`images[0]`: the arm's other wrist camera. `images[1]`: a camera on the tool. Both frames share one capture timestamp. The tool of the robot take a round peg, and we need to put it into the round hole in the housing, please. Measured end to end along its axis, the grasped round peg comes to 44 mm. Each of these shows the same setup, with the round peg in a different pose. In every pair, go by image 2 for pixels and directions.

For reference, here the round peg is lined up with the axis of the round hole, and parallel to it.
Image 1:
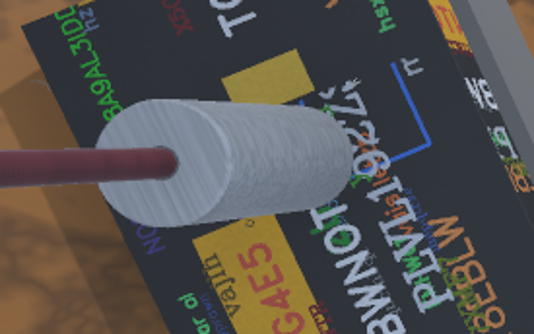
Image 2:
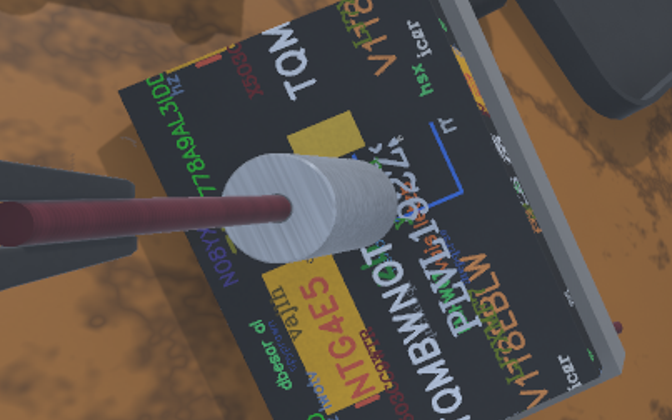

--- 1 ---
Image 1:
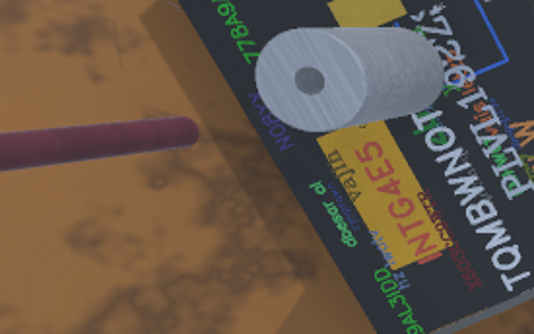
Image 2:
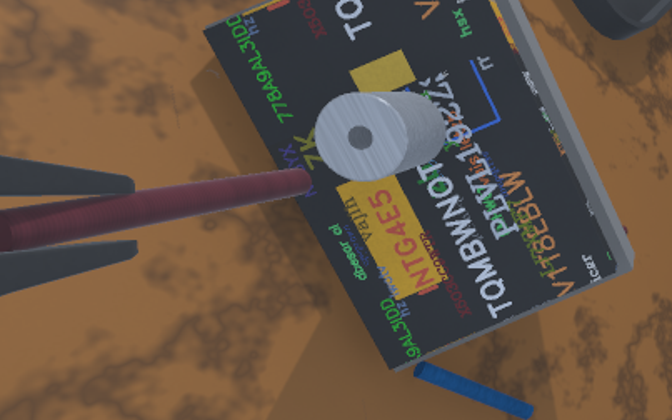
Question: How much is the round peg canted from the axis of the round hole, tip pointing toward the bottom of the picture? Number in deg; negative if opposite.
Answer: 3
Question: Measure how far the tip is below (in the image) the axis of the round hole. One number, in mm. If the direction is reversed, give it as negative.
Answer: 5.1
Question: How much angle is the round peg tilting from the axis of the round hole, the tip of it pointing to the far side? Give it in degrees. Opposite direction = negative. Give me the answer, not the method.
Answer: -7
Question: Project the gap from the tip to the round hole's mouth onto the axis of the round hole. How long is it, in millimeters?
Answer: 28.0 mm
